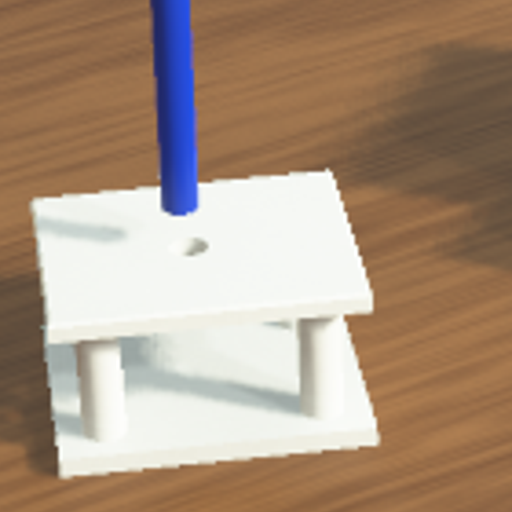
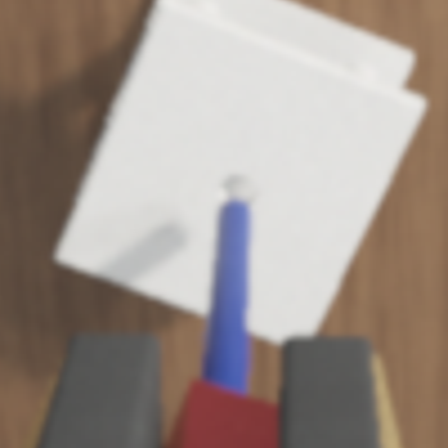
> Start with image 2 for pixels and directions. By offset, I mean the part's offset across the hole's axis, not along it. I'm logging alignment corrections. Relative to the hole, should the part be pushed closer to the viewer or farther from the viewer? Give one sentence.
It should be pushed closer to the viewer.

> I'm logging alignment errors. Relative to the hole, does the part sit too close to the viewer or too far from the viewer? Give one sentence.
It sits too far from the viewer.
